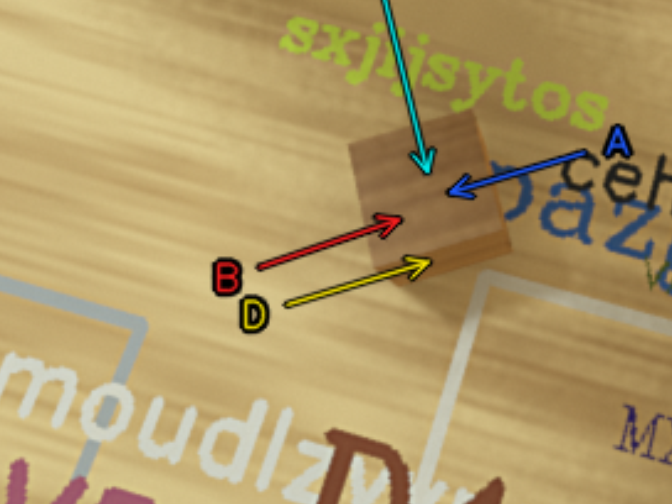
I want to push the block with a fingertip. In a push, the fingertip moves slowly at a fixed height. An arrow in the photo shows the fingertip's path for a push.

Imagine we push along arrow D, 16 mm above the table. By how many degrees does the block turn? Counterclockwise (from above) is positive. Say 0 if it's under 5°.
51
